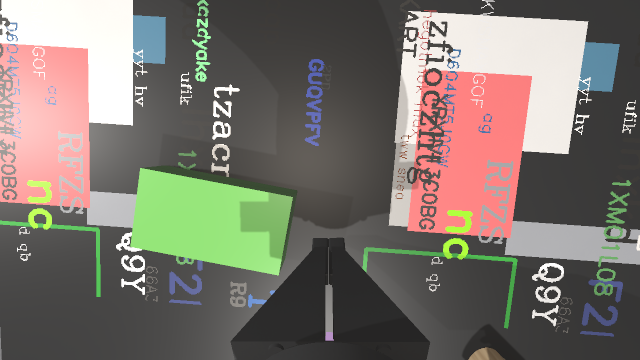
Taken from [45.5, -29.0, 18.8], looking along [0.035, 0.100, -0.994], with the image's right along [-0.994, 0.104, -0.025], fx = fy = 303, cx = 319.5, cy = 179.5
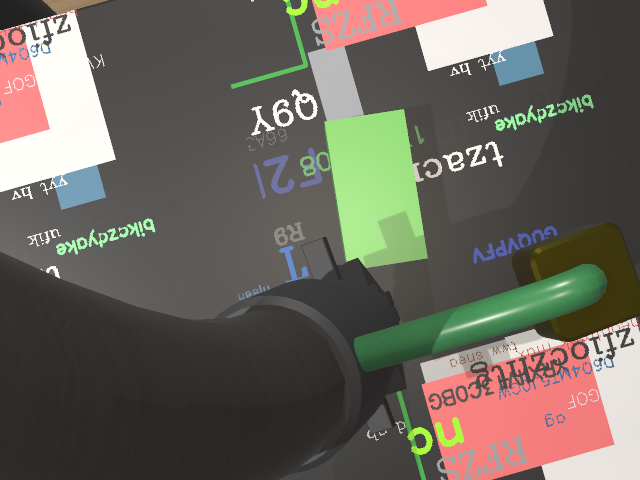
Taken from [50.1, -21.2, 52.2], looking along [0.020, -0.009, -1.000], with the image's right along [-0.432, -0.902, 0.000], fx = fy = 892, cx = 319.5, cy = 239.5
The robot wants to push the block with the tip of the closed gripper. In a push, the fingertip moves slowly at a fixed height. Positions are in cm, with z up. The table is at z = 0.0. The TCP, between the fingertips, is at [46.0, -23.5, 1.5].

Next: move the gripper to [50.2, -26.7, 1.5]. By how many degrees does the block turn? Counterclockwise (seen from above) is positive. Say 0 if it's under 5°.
15

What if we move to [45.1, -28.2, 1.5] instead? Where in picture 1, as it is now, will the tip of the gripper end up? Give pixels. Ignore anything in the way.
[335, 160]

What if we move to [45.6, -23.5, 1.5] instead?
[336, 241]
